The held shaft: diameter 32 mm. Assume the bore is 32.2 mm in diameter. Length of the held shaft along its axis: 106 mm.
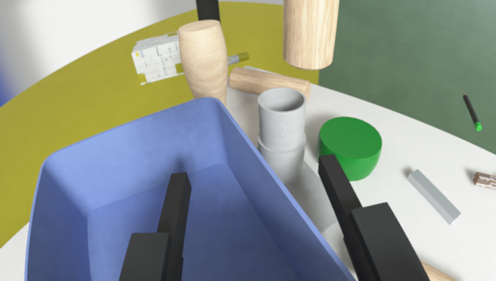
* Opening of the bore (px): [282, 98]
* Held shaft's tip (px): [307, 59]
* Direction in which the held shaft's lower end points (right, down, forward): [0.05, 0.70, 0.72]
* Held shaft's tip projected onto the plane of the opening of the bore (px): [305, 101]
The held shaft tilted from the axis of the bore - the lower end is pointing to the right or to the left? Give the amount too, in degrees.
2 deg left
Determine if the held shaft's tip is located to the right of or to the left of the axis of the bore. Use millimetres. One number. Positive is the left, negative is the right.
-16.6
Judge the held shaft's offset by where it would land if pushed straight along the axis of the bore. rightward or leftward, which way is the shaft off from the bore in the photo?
rightward
